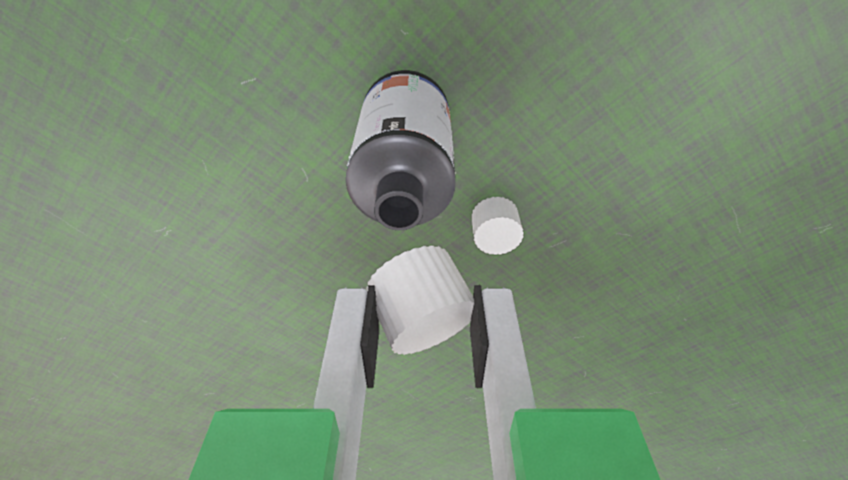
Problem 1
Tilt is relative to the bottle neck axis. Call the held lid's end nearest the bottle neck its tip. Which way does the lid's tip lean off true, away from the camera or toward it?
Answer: Toward

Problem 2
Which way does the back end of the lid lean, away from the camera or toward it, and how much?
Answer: Away from the camera, 14 degrees.

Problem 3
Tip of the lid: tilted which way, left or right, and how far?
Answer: 26° to the left

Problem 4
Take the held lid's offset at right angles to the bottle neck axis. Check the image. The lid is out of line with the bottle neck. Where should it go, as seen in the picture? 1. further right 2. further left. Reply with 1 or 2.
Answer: 2

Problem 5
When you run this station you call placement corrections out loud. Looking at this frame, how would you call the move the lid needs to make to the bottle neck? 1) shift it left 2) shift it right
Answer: 1

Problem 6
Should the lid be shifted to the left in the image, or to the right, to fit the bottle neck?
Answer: It should be shifted to the left.
